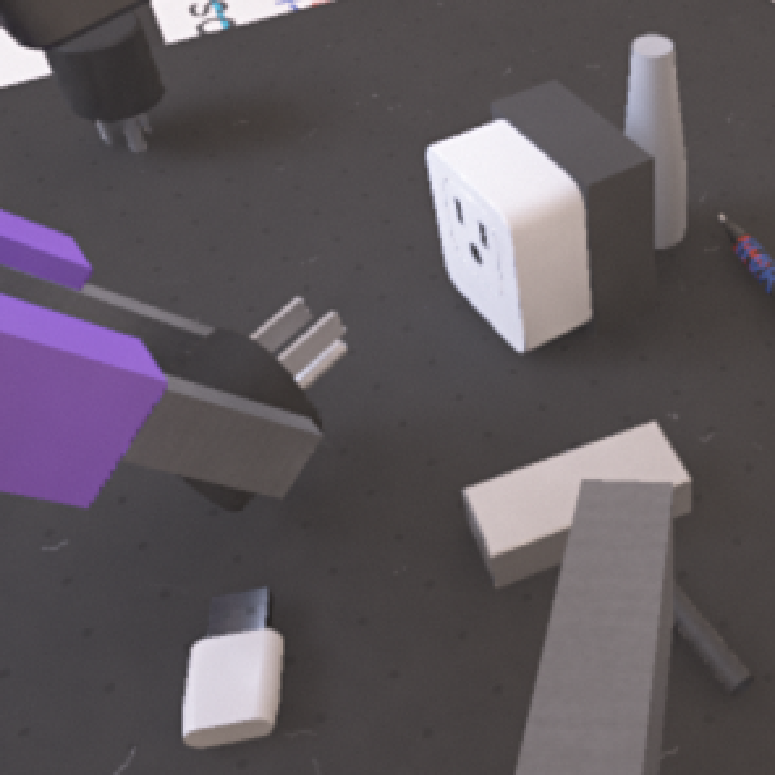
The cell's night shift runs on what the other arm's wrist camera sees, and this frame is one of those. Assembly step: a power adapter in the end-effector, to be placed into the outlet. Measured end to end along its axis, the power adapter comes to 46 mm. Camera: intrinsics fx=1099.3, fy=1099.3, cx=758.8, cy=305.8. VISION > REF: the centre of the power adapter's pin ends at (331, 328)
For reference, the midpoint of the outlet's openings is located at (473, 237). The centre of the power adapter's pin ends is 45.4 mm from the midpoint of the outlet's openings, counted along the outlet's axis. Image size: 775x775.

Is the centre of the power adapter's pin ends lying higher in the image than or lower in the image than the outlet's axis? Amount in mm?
Lower, 6.8 mm
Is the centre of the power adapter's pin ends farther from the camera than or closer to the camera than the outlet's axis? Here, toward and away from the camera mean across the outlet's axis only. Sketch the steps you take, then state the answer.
Tip at (331, 328), outlet at (473, 237)
Gap along the axis ≈ 45.4 mm
Pushed straight in, it lands at (493, 256)
Its miss has a component of 10.3 px closer to the camera
Scale that way ≈ 1.24 px/mm
Offset = 10.3 / 1.24 = 8.3 mm
So: Closer
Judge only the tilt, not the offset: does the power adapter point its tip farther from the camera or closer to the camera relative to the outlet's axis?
Farther
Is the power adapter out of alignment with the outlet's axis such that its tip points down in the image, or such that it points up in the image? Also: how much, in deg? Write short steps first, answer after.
Tip at (331, 328)
20 mm back along its center line: (268, 383)
If it were straight, that would be at (251, 363)
The difference has a component of 25.0 px down in the image
At about 4.26 px/mm, that's 25.0 / 4.26 = 5.9 mm
Its rear end leans asin(5.9 / 20) = 17° that way, so its tip points up in the image
So: Up, 17 deg
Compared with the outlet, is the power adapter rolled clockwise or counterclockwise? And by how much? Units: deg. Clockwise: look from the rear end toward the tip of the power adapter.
Counterclockwise, 9 deg
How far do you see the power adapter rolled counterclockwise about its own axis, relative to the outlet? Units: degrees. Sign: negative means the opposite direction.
+9
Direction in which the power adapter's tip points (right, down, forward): [0.53, -0.64, 0.55]
